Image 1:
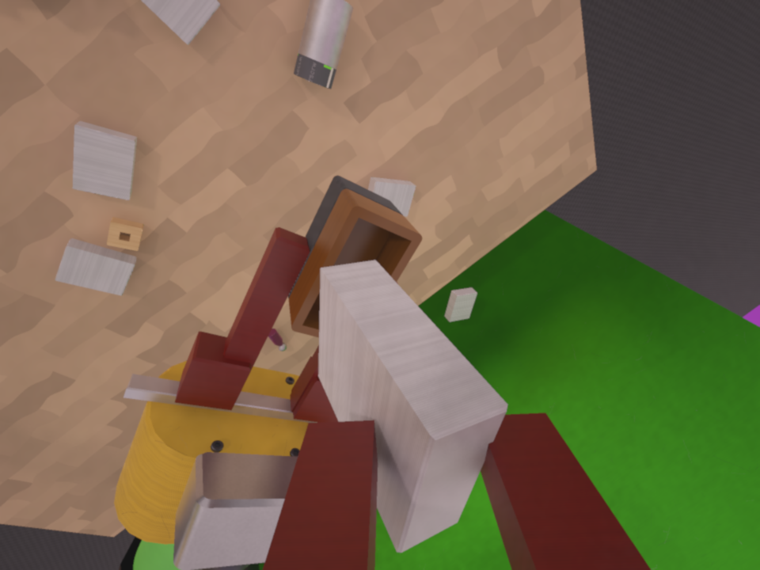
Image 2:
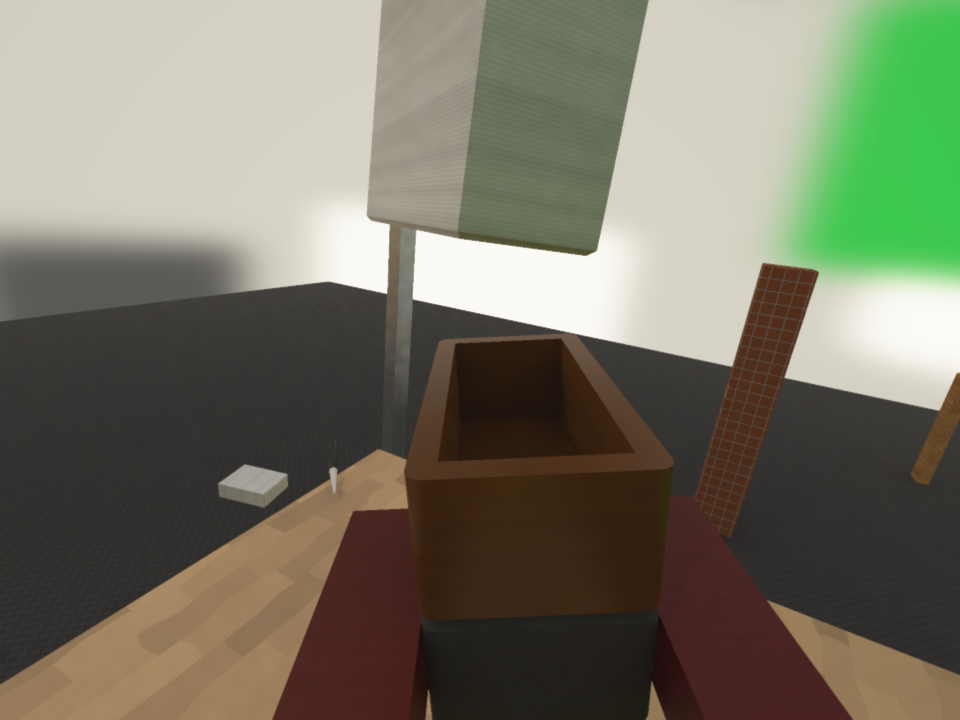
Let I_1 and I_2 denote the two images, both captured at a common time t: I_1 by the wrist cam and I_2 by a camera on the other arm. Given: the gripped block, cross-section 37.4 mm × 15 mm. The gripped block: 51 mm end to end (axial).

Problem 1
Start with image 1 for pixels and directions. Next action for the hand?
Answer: Swing the gripped block's tail end 10 deg left and 6 deg closer to the camera, pivoting on its leading end. Roll it 24 deg clockwise, as seen from its tail end. Shift the gripped block 7 mm right and 4 mm farther from the camera. Then push it straight in.
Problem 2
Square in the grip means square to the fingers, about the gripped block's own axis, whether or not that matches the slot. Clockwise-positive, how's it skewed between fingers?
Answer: +11°
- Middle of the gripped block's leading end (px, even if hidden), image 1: (344, 320)
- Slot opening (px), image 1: (355, 284)
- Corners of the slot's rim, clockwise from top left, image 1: (358, 217), (411, 241), (353, 338), (302, 325)
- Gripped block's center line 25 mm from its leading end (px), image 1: (383, 384)
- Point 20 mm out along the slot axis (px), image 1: (370, 319)
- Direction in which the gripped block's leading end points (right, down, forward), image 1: [-0.44, -0.52, 0.73]
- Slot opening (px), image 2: (518, 381)
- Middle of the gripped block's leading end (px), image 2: (455, 234)
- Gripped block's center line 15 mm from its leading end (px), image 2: (471, 104)
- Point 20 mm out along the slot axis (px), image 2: (515, 240)
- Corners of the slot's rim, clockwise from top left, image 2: (455, 343), (561, 338), (635, 452), (437, 461)
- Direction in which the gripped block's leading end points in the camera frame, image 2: [-0.14, 0.95, 0.27]
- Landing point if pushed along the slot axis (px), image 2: (465, 389)
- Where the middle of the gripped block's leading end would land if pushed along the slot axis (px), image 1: (332, 282)
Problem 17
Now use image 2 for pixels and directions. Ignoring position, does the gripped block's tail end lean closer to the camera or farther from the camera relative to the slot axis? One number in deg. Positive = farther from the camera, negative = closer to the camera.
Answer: 3
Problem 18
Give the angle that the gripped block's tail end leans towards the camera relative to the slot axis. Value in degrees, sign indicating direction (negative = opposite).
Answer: -3
